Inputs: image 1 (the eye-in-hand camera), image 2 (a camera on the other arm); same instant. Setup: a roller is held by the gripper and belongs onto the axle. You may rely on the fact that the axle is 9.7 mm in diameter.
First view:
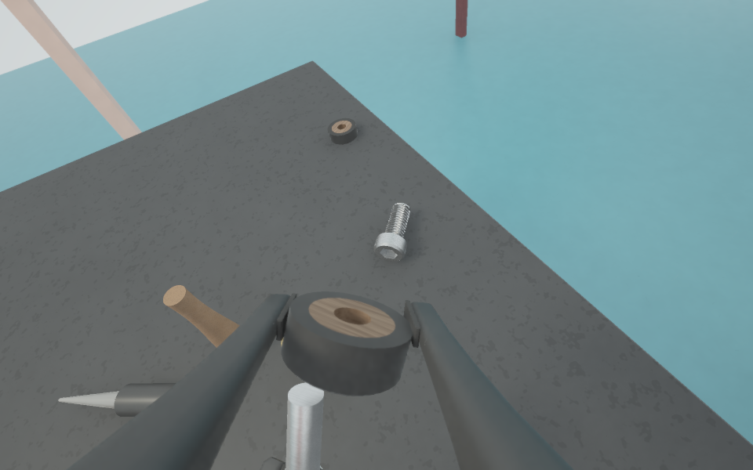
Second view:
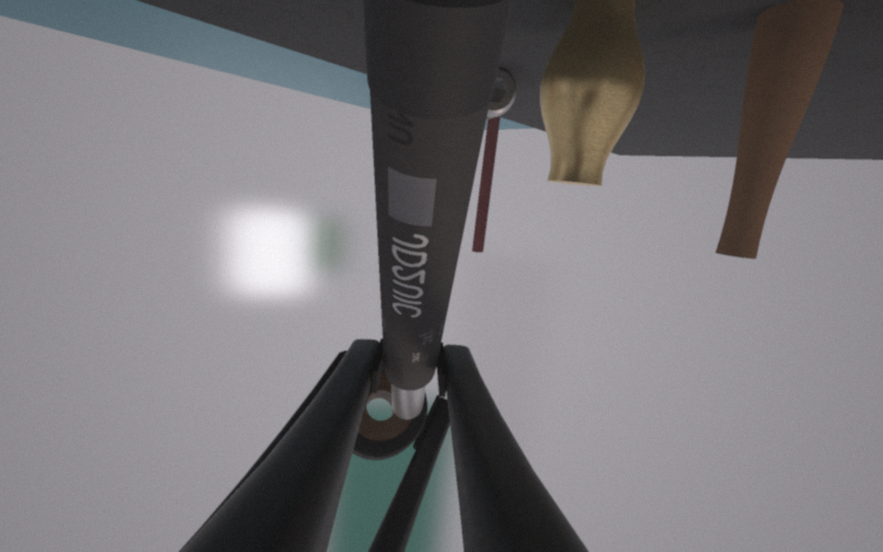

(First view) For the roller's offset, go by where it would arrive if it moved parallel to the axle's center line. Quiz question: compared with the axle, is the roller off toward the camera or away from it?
Toward it
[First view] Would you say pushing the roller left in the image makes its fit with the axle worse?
No
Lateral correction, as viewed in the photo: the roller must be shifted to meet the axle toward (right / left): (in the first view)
Left
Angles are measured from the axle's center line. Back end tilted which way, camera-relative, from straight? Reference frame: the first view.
Away from the camera.
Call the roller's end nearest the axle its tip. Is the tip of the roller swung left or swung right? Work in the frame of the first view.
It's swung left.
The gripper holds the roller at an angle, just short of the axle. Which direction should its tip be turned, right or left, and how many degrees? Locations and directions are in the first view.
Right, 9 degrees
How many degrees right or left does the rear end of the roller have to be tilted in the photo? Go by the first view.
9° left.
